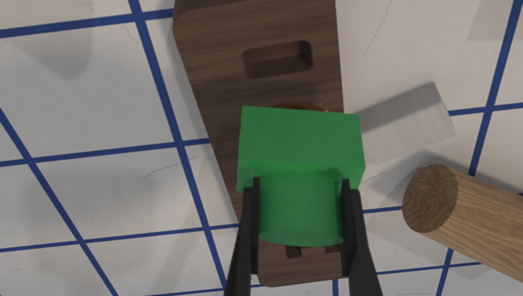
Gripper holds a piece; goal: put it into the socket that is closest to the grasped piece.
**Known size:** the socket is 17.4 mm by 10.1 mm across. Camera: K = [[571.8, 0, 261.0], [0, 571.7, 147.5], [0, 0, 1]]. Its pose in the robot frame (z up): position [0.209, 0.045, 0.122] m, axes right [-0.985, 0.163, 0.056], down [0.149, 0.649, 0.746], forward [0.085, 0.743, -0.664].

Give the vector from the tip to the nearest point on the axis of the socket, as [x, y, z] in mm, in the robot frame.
[2.9, -9.8, 0.0]
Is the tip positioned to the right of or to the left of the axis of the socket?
right
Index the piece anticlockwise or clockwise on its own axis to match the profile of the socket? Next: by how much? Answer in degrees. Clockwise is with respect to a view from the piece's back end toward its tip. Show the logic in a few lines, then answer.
Across its tip, its midline runs from (282, 105) to (311, 108)
Matched to the socket, that would run from (282, 108) to (311, 105)
So it's rolled about 14° clockwise
=> 14° anticlockwise
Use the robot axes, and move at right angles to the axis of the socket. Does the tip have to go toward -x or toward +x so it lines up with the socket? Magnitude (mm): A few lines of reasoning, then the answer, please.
Move to the right ≈ -3.3 mm, along [-1.00, 0.04, 0.00]
Move further from the camera ≈ -9.7 mm, along [0.04, 1.00, 0.00]
x: -3.3 × -1.0 + -9.7 × 0.04 = 2.9 mm
=> 2.9 mm +x
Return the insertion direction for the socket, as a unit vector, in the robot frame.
[0.00, 0.00, -1.00]
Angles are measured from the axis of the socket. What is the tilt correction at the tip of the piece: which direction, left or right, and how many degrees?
Left, 4°
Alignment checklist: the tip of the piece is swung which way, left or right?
right
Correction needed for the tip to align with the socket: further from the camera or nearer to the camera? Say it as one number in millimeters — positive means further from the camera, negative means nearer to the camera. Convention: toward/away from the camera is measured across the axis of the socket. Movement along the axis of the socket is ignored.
-9.7
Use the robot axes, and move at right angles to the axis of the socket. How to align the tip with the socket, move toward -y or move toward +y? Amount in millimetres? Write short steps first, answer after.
Move to the right ≈ -3.3 mm, along [-1.00, 0.04, 0.00]
Move further from the camera ≈ -9.7 mm, along [0.04, 1.00, 0.00]
y: -3.3 × 0.04 + -9.7 × 1.0 = -9.8 mm
=> 9.8 mm -y
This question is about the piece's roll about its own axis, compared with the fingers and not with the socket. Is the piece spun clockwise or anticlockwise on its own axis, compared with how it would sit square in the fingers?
clockwise
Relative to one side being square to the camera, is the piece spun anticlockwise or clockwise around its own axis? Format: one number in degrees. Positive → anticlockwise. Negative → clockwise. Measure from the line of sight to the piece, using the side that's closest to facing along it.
-9
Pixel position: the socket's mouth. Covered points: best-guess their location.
(277, 61)
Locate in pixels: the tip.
(296, 107)
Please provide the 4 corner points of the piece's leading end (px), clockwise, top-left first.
(282, 100), (312, 102), (310, 113), (281, 111)
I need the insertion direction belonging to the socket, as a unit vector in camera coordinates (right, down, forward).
[-0.06, -0.75, 0.66]
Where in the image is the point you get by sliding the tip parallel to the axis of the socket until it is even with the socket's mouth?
(294, 87)
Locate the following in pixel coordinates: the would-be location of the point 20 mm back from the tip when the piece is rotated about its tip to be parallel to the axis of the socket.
(305, 166)
